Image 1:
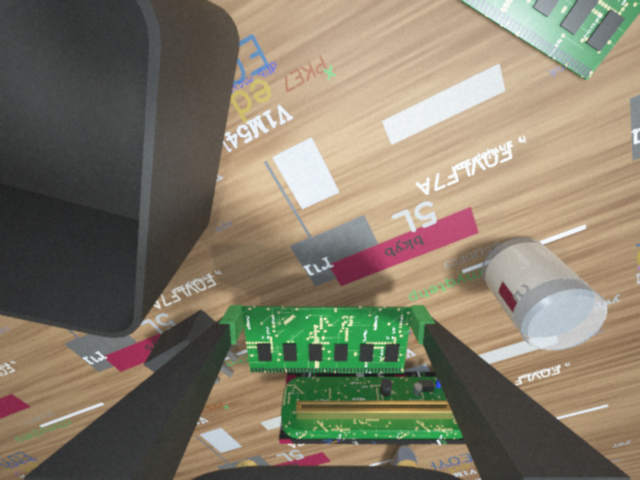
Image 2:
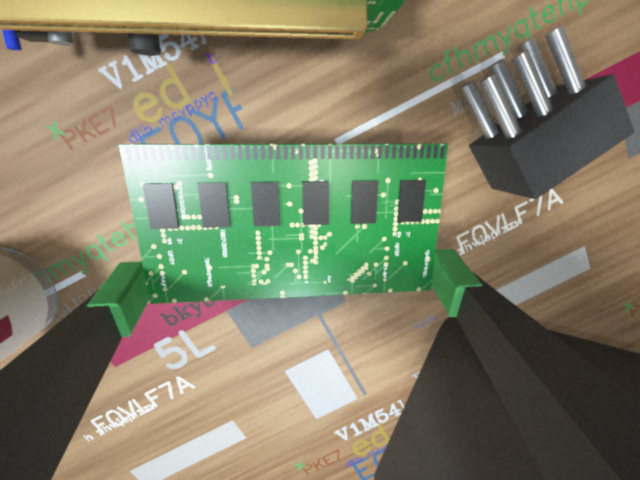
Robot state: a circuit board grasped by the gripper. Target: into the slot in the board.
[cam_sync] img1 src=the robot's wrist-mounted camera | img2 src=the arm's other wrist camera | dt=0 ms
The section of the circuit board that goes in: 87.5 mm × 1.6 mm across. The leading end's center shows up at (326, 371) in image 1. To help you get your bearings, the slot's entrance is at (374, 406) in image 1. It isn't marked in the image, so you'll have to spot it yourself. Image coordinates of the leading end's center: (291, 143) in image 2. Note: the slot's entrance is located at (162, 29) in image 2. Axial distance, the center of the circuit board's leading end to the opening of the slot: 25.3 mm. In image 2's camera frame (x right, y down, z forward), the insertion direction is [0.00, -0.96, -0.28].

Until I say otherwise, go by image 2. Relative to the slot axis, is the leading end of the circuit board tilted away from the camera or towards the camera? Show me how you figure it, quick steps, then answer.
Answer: If it were straight, the circuit board would be seen about 91° from end-on
It's seen about 94° from end-on
Its tail end leans 94 - 91 = 3° away from the camera, so its leading end points towards the camera
=> towards
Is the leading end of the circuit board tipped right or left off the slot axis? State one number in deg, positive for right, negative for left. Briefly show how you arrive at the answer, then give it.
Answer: Leading end at (291, 143)
30 mm back along its center line: (294, 247)
If it were straight, that would be at (295, 249)
The difference has a component of 0.4 px right
At about 3.34 px/mm, that's 0.4 / 3.34 = 0.1 mm
Its tail end leans asin(0.1 / 30) = 0° that way
=> 0
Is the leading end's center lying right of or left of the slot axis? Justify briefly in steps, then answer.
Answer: Leading end at (291, 143), slot at (162, 29)
Gap along the axis ≈ 25.3 mm
Pushed straight in, it lands at (288, 38)
Its miss has a component of 126.6 px right
Scale that way ≈ 4.38 px/mm
Offset = 126.6 / 4.38 = 28.9 mm
=> right
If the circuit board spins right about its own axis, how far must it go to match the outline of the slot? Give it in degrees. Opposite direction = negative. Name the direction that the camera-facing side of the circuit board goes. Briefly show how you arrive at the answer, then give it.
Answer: Across its leading end, its midline runs from (129, 144) to (440, 143)
Matched to the slot, that would run from (129, 144) to (440, 143)
So it's rolled about 0°
=> 0
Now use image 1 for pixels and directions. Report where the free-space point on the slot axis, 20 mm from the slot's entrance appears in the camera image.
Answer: (376, 384)
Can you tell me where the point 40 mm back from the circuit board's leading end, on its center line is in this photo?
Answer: (327, 317)
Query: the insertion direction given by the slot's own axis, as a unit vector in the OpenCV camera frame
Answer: [0.00, 0.87, 0.49]
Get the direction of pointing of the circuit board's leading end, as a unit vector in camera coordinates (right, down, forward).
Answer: [0.00, 0.90, 0.44]
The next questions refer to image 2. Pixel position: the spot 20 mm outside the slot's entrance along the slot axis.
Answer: (173, 122)
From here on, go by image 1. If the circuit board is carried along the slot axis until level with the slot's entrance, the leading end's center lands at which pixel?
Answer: (326, 399)
